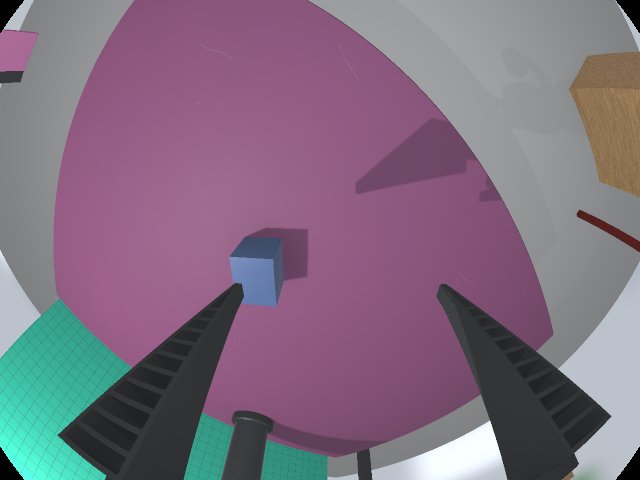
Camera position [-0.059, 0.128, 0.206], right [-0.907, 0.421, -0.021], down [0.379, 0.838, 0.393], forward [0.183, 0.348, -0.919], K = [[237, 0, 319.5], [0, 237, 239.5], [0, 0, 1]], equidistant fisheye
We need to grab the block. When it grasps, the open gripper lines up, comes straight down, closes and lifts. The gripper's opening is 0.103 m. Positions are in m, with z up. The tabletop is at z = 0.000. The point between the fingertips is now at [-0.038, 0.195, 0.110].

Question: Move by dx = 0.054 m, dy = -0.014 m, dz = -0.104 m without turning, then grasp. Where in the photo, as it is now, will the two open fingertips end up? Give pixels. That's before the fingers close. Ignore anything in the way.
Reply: [224, 233] and [331, 234]

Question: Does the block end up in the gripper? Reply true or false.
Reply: false

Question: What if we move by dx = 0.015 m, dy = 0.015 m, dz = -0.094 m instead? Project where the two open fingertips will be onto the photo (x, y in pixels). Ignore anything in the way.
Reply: [270, 247] and [384, 249]

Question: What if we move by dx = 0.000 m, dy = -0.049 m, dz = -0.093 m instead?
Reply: [249, 177] and [375, 177]

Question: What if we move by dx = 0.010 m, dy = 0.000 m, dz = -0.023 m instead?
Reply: [241, 273] and [408, 275]

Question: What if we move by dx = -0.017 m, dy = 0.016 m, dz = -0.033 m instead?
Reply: [293, 271] and [444, 270]
